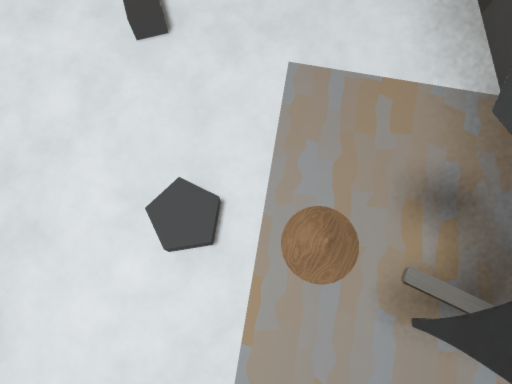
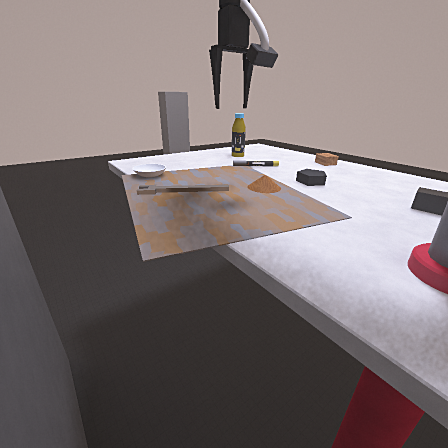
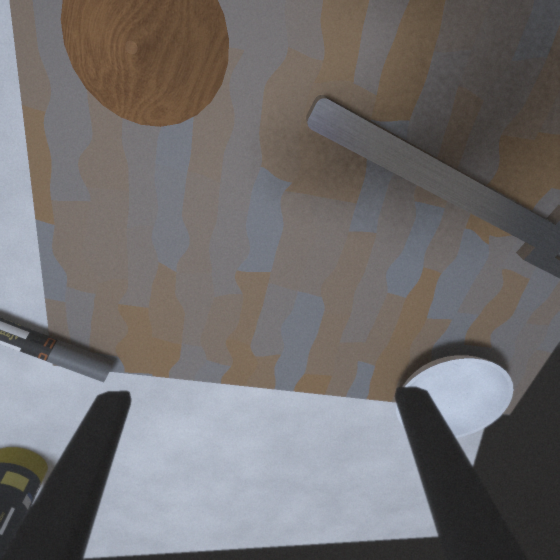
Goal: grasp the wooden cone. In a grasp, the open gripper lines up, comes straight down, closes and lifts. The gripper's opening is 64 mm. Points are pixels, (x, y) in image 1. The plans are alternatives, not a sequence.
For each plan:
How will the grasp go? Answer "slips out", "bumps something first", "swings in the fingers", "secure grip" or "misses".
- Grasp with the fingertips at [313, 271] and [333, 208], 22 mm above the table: slips out
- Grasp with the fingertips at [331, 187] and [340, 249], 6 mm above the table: bumps something first
